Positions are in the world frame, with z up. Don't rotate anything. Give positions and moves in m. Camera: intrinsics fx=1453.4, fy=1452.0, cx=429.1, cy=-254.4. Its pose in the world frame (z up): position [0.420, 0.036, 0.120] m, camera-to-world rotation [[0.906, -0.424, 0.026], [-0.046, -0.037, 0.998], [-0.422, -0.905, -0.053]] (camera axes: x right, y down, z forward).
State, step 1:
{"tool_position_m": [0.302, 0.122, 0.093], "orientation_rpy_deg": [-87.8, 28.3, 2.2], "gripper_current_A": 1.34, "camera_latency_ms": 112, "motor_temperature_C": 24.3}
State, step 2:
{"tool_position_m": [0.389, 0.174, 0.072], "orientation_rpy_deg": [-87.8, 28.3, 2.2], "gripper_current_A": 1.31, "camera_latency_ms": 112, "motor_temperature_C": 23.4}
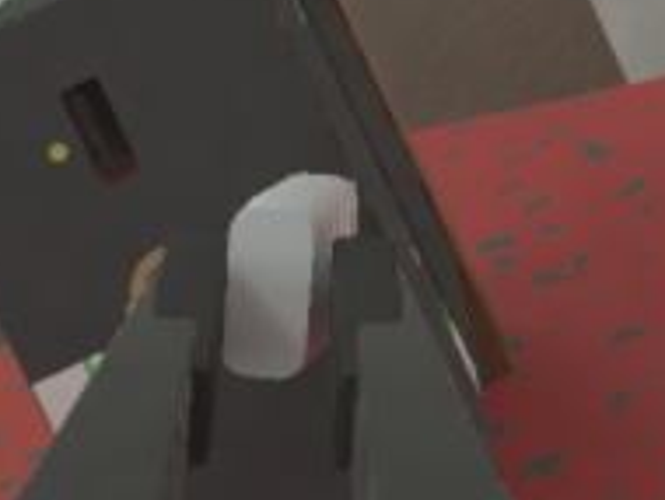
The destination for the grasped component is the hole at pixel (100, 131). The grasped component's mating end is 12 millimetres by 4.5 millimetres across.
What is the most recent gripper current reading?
1.31 A

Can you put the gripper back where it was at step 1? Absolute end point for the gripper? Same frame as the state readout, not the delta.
[0.302, 0.122, 0.093]

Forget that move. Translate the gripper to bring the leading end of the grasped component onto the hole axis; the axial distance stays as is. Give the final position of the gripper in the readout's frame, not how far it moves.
[0.370, 0.173, 0.094]
